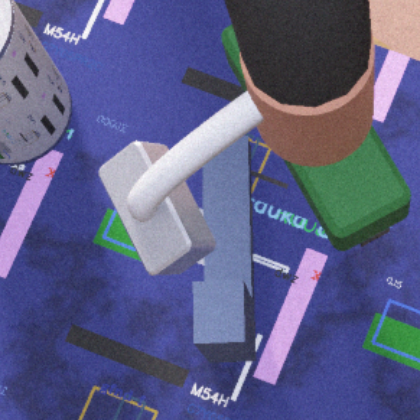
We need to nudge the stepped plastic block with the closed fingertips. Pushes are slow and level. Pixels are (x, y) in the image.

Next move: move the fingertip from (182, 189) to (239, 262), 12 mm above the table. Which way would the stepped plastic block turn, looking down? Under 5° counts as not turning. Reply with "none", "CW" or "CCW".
CW
